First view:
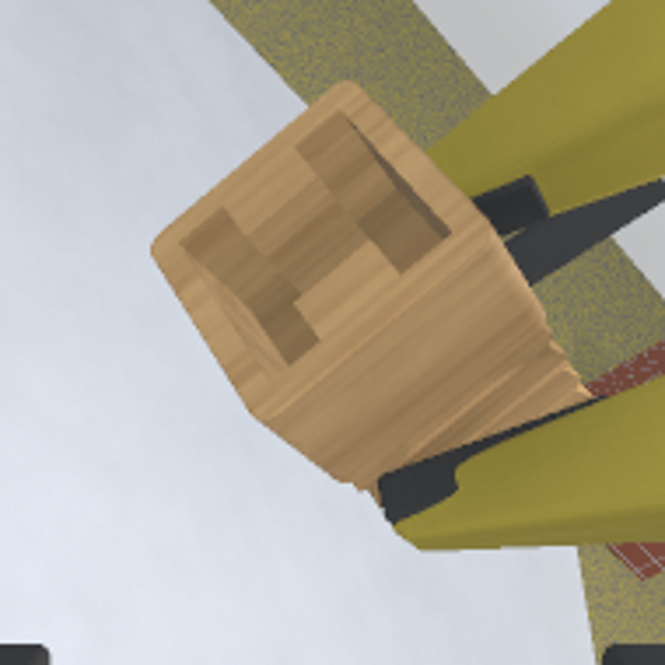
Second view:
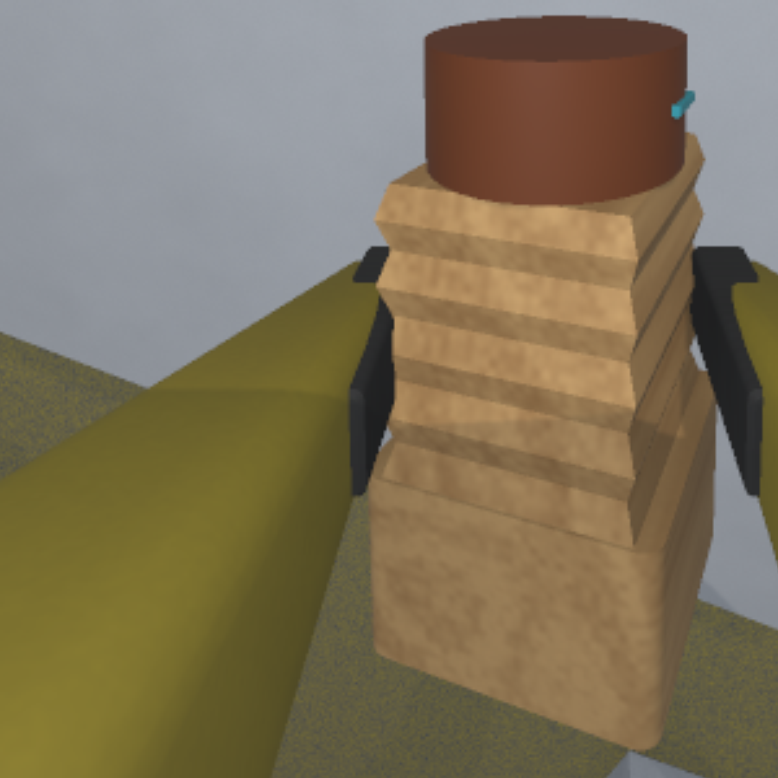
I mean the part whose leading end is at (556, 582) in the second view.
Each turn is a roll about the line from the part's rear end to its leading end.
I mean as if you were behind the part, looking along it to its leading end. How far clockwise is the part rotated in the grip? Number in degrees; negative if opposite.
20.8
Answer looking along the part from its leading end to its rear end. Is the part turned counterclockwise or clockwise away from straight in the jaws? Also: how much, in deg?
20.8° counterclockwise
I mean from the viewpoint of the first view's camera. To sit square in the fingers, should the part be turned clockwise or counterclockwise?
Clockwise
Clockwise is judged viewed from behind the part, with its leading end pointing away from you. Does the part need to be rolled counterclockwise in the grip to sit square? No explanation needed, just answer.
Yes
